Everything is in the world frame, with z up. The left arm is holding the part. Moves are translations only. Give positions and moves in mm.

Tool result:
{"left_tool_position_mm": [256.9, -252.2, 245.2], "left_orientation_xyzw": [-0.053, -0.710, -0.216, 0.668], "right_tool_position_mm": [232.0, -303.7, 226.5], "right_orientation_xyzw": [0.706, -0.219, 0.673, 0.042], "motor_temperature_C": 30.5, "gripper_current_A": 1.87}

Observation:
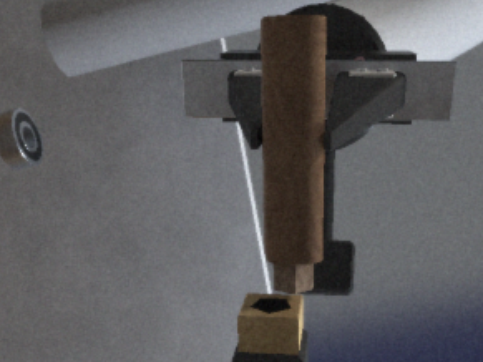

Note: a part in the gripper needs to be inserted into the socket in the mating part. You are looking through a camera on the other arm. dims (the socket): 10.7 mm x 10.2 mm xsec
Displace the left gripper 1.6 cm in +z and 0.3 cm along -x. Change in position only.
[-3.0, 0.0, 16.0]
